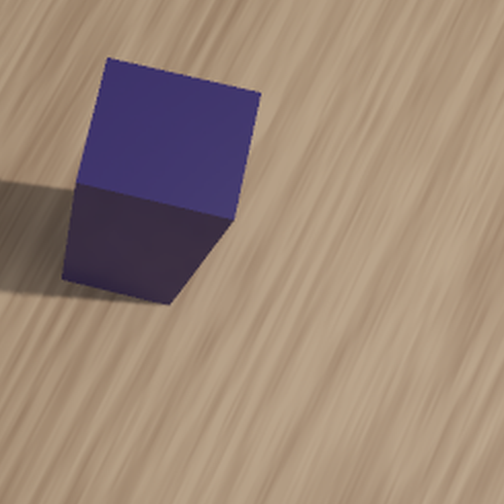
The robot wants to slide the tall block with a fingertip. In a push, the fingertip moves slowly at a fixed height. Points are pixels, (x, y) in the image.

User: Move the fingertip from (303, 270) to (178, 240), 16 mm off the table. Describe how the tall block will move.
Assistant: It slides along with almost no turn.
